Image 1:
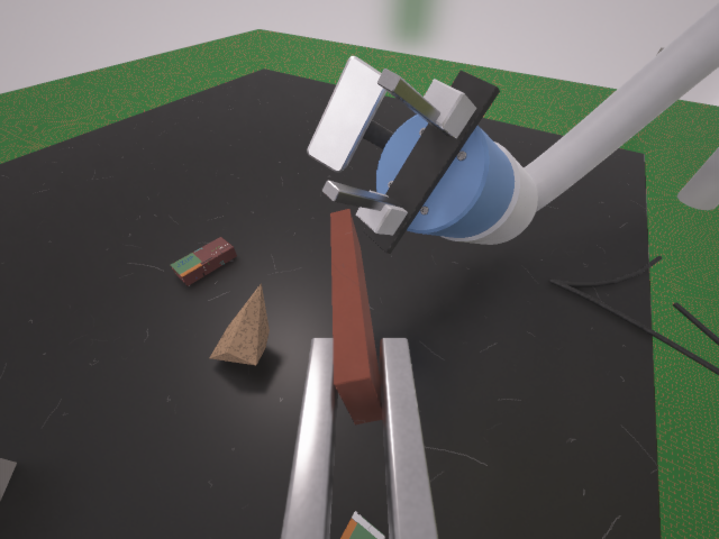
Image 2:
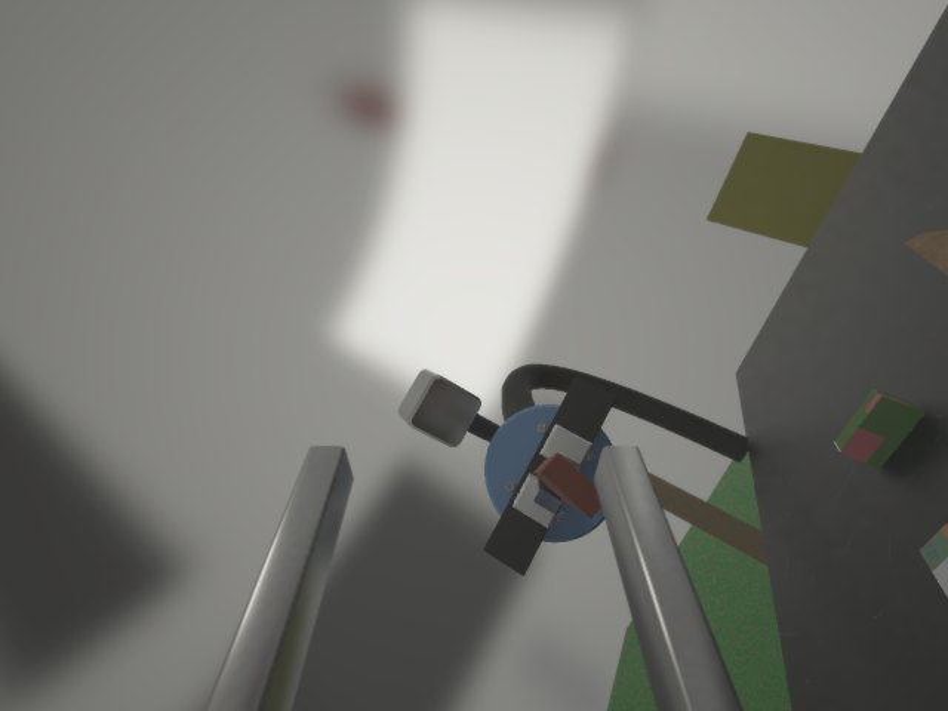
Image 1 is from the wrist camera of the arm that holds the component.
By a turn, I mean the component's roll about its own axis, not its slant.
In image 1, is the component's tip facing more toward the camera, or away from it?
Away
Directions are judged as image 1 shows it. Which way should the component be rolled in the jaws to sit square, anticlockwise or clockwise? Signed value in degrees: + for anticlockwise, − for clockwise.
-13
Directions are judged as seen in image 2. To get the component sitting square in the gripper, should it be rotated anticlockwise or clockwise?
Anticlockwise
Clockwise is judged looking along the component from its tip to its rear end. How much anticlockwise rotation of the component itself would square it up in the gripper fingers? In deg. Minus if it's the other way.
13
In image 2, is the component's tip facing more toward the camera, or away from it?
Toward
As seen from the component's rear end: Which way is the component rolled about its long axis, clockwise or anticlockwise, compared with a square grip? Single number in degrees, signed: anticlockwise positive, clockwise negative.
13
